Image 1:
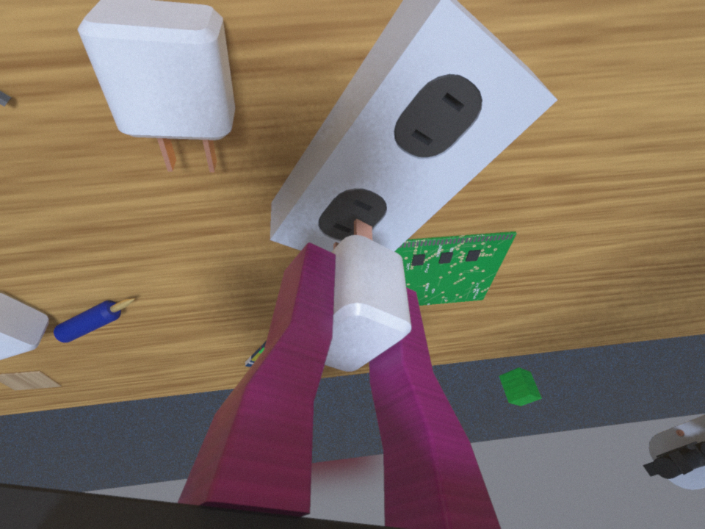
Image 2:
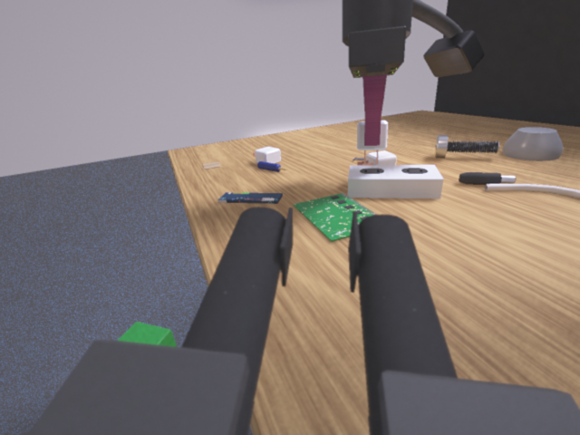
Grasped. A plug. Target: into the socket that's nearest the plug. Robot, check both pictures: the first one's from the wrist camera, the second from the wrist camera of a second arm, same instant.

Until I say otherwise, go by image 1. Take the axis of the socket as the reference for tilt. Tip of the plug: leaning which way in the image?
Right
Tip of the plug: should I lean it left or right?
Left.
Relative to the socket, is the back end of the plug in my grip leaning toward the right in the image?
No
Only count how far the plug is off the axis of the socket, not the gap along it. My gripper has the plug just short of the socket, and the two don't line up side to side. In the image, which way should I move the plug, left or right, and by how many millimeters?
Right, 1 mm
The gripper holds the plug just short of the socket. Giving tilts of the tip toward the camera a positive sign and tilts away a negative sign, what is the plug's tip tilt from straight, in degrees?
-4.5°
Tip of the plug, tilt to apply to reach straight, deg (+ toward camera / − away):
4.5°
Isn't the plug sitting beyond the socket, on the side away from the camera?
Yes
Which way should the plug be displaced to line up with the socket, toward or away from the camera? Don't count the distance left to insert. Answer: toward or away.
toward
